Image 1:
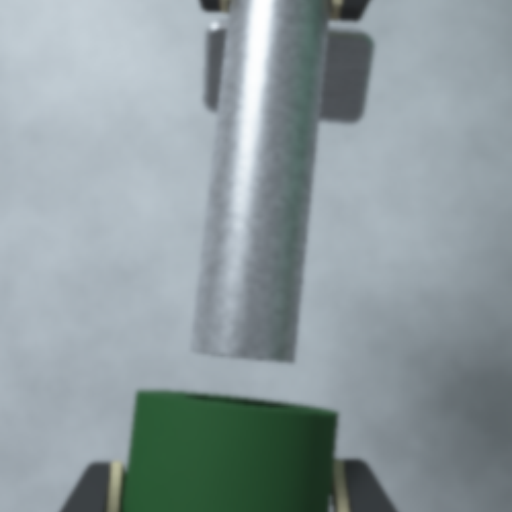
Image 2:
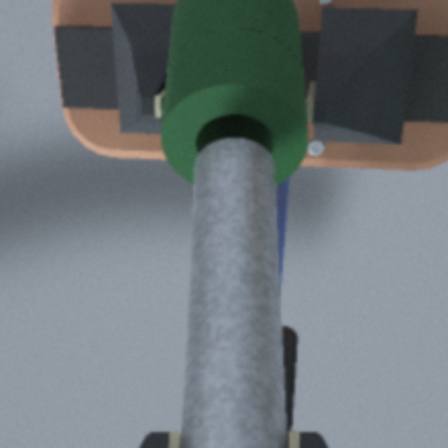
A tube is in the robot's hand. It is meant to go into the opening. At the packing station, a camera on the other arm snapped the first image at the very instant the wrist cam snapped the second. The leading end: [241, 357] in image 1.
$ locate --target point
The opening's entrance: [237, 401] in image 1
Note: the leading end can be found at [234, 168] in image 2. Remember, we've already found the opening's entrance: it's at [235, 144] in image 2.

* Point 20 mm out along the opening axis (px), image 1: [251, 264]
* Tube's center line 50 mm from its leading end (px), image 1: [277, 29]
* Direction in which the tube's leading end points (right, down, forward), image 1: [-0.11, 0.99, -0.09]
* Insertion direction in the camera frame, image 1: [-0.11, 0.99, -0.09]
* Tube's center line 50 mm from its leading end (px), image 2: [234, 416]
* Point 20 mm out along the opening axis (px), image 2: [234, 224]
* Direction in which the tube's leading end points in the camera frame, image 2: [-0.01, -0.84, 0.55]
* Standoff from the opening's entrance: 6.3 mm
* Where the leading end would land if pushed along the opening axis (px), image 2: [235, 144]
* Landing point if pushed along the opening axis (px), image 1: [237, 401]
